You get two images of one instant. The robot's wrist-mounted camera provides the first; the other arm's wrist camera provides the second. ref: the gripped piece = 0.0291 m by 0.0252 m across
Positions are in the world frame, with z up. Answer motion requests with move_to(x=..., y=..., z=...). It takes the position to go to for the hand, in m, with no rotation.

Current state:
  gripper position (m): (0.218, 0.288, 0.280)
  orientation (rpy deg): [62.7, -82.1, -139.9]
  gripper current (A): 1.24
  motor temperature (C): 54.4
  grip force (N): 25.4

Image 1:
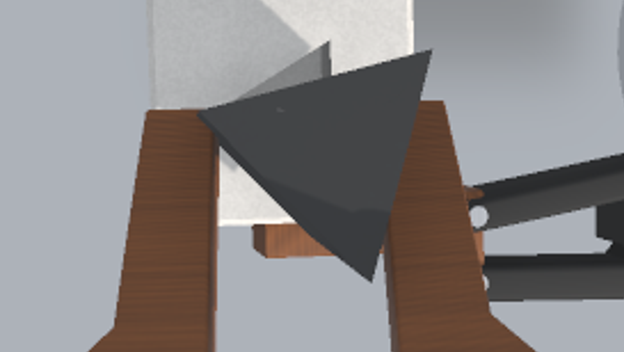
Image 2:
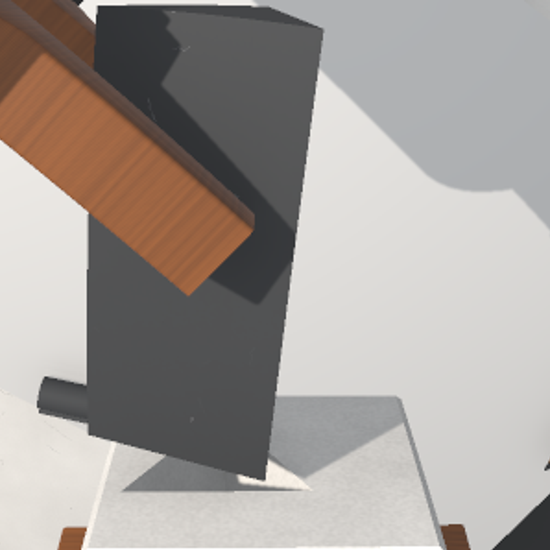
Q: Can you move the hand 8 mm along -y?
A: move_to(x=0.218, y=0.280, z=0.280)
